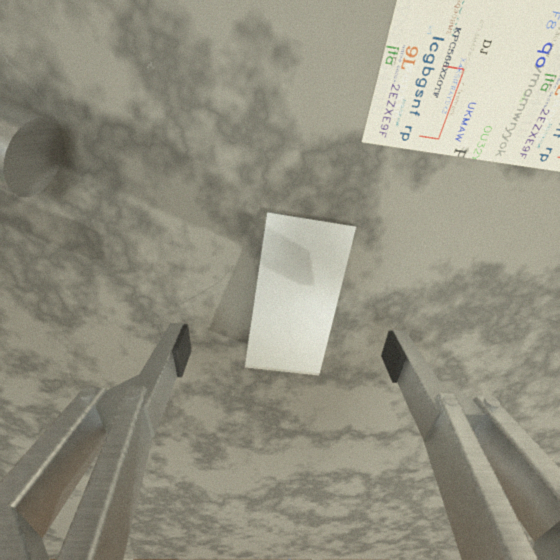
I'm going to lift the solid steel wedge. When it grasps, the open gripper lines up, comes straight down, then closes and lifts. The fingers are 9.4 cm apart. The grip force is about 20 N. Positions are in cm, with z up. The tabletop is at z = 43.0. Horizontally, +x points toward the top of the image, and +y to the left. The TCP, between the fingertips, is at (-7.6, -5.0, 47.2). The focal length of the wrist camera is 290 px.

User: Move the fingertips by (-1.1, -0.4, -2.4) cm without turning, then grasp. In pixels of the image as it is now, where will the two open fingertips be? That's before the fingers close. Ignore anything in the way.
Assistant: (210, 322) and (373, 328)

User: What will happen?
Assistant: The fingers miss it, and close on air.

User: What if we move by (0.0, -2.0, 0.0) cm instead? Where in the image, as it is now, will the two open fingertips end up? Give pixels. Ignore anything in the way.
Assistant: (232, 336) and (425, 342)

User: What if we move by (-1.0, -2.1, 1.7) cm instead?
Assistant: (231, 379) and (438, 384)
